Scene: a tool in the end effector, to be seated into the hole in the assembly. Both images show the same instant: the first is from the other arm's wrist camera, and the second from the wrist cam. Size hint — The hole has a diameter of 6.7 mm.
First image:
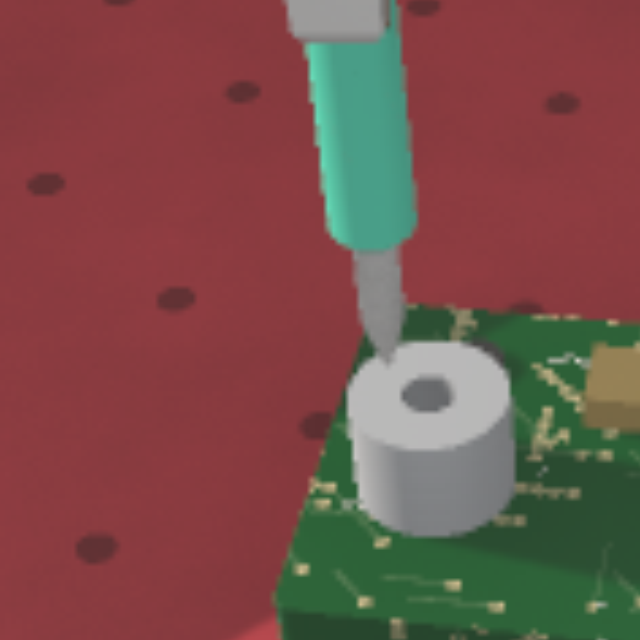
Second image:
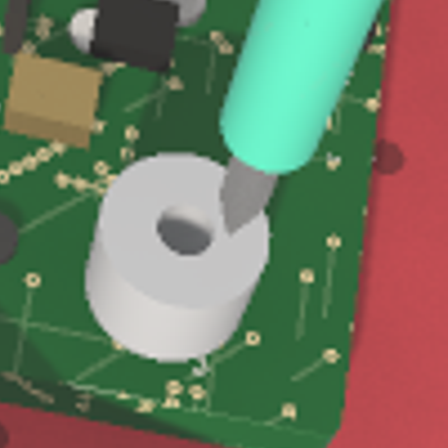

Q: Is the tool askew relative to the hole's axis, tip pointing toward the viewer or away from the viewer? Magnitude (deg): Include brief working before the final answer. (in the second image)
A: Tip at (229, 231)
30 mm back along its center line: (288, 81)
If it were straight, that would be at (288, 81)
The difference has a component of 0.0 px away from the viewer
At about 8.72 px/mm, that's 0.0 / 8.72 = 0.0 mm
Its tail end leans asin(0.0 / 30) = 0° that way
So: 0°
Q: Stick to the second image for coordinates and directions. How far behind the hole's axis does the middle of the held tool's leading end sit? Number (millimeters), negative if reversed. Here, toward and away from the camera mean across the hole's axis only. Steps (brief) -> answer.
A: The second image: tip at (229, 231), hole at (185, 230)
The first image: tip at (387, 365), hole at (428, 394)
Let g be the gap along the axis, d the offset away from the second image's camera, and s the offset to the right in the second image
s ≈ 4.7 mm
In the second image it looks 1.5 mm out along the axis: 0.5 g + 0.86 d - 0.02 s = 1.5
In the first image it looks 3.9 mm out along the axis: 0.75 g - 0.28 d - 0.6 s = 3.9
Solving: g = 7.9 mm, d = -2.8 mm
So: -2.8
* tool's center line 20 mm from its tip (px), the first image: (373, 234)
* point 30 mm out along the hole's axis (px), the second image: (234, 85)
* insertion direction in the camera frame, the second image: [-0.26, 0.29, 0.92]
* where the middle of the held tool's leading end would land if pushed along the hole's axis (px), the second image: (216, 264)
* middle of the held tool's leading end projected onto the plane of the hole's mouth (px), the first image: (393, 414)
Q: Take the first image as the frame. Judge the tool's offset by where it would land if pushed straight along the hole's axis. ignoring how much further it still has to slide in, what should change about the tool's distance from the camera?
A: make it farther
